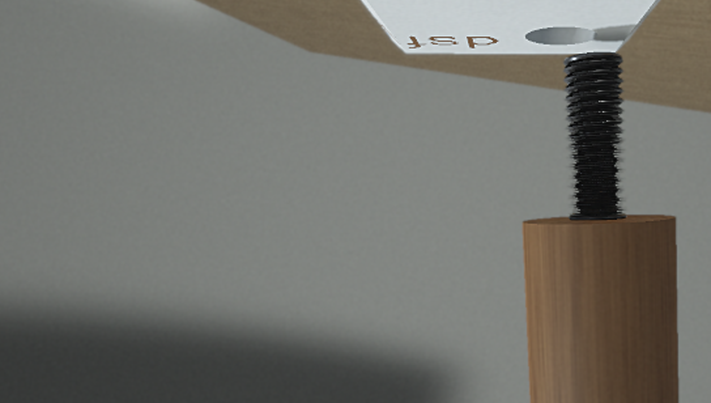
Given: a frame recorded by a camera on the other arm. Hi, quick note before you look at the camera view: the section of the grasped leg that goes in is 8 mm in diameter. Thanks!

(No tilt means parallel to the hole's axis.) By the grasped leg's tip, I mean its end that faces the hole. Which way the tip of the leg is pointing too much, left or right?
It points too much to the left.
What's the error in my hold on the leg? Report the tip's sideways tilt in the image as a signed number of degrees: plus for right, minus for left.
-3°
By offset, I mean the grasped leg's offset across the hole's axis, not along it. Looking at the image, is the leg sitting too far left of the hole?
No
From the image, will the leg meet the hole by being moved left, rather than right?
Yes
